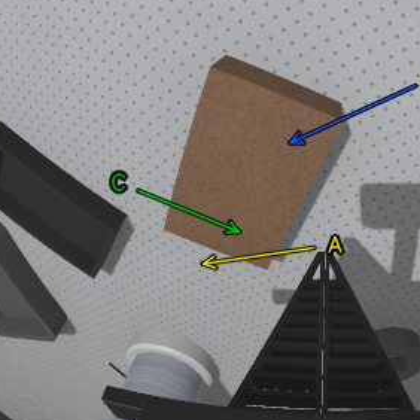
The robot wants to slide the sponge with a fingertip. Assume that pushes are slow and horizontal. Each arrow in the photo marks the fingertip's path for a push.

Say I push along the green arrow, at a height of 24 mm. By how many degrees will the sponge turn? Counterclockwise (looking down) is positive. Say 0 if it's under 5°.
33
